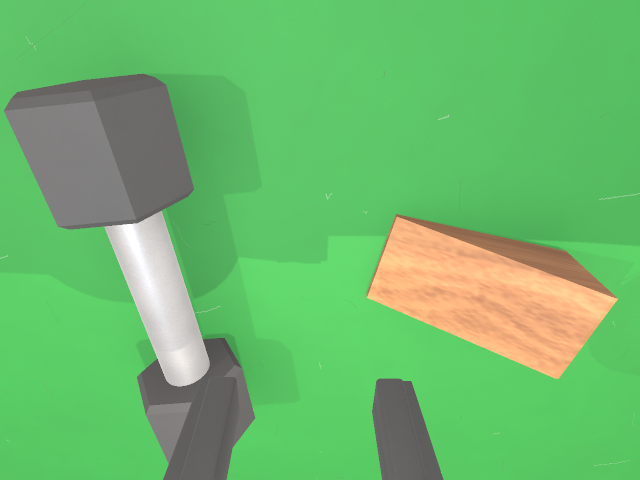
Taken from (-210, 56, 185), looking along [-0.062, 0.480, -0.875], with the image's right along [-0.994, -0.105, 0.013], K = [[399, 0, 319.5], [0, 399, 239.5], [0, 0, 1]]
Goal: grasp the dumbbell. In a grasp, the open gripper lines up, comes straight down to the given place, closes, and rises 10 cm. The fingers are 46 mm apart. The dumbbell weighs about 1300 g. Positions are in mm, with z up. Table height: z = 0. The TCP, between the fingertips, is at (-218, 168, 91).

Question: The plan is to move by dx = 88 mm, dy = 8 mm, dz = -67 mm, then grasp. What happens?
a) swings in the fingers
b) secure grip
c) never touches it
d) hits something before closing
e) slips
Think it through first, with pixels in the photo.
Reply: Open fingertips: (76, 280) and (172, 281)
Their height above the table: 25 mm
Way in: a finger hits the dumbbell at (169, 307).
Answer: d

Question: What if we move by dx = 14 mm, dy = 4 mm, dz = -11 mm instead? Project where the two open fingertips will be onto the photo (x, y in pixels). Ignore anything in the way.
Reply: (203, 374) and (329, 376)

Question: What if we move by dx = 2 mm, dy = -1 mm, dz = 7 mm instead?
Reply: (229, 408) and (371, 409)
